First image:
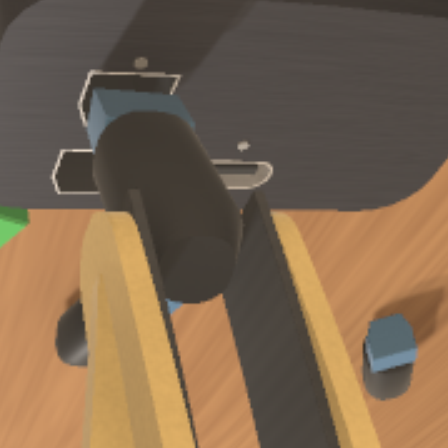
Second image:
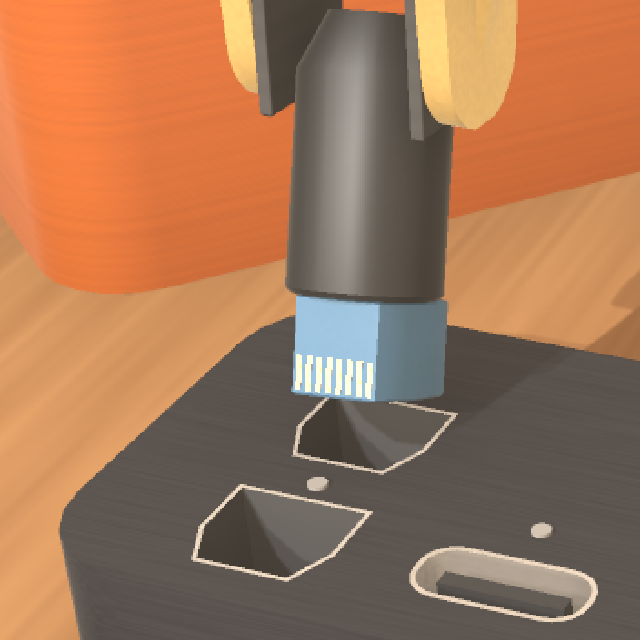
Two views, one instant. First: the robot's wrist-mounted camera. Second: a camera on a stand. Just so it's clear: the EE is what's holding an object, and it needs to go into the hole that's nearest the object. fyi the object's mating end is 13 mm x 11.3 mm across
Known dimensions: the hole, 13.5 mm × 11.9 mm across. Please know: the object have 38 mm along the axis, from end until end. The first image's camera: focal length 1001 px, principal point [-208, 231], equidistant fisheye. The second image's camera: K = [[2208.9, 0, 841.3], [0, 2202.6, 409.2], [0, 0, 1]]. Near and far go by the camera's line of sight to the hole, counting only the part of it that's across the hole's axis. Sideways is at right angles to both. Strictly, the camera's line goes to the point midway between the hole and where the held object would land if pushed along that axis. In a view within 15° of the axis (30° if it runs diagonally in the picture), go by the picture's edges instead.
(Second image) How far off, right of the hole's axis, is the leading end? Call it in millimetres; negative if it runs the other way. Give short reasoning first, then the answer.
Leading end at [360, 394], hole at [366, 432]
Gap along the axis ≈ 4.7 mm
Pushed straight in, it lands at [364, 433]
Its miss has a component of 2.7 px left
Scale that way ≈ 9.96 px/mm
Offset = 2.7 / 9.96 = 0.3 mm
=> -0.3
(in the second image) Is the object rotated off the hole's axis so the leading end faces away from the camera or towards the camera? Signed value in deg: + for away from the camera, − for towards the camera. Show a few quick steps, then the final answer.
If it were straight, the object would be seen about 59° from end-on
It's seen about 84° from end-on
Its tail end leans 84 - 59 = 25° away from the camera, so its leading end points towards the camera
=> -25
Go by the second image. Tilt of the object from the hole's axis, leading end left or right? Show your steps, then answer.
Leading end at [360, 394]
30 mm back along its center line: [375, 97]
If it were straight, that would be at [332, 125]
The difference has a component of 47.4 px right
At about 10.51 px/mm, that's 47.4 / 10.51 = 4.5 mm
Its tail end leans asin(4.5 / 30) = 9° that way, so its leading end points left
=> Left
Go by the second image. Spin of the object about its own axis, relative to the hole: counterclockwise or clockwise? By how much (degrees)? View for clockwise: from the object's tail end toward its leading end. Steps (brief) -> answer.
Across its leading end, its midline runs from [302, 388] to [418, 400]
Matched to the hole, that would run from [303, 388] to [418, 400]
So it's rolled about 0°
=> 0°
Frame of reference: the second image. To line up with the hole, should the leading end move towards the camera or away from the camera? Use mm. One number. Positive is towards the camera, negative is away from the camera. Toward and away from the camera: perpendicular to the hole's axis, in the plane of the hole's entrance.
0.0
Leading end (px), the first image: [129, 125]
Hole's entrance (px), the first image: [125, 100]
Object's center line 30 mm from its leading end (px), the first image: [179, 232]
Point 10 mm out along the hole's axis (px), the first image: [138, 153]
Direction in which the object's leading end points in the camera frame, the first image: [0.08, -0.53, 0.84]
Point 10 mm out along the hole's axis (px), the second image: [358, 349]
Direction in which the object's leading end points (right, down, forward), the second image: [-0.08, 0.99, 0.11]
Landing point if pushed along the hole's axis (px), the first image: [123, 100]
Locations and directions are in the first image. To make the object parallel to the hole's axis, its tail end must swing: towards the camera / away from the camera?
Away
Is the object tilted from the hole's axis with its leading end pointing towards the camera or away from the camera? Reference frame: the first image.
Away
